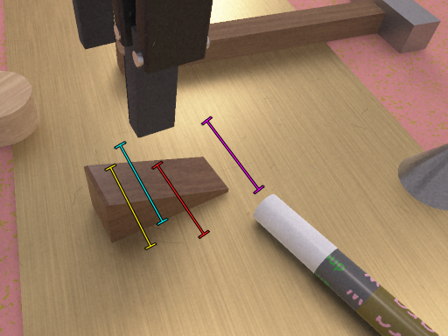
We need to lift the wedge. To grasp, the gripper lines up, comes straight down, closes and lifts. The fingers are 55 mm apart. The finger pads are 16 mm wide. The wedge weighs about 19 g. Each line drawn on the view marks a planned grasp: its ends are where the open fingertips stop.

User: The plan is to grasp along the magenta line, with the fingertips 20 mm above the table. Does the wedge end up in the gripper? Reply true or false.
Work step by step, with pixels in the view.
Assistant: Open fingertips: [206, 120] and [258, 189]
Way in: clear.
Between the pads: nothing. They close 16 mm short of it.
Answer: false
